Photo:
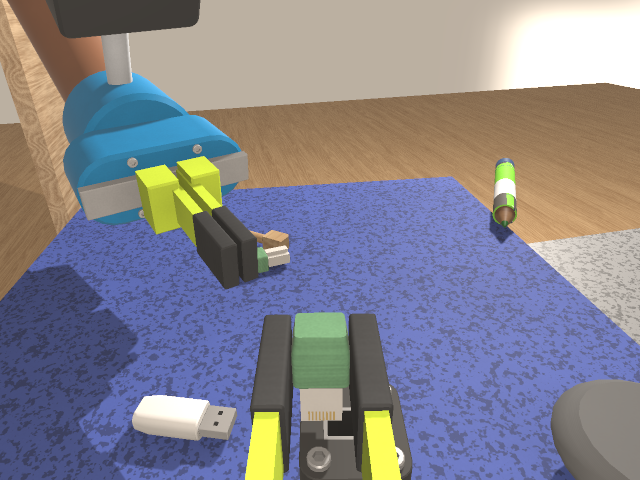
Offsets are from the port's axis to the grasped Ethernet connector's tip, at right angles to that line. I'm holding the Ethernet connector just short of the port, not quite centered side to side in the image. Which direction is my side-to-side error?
Leftward.

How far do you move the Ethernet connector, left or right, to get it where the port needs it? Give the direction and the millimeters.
7.6 mm right
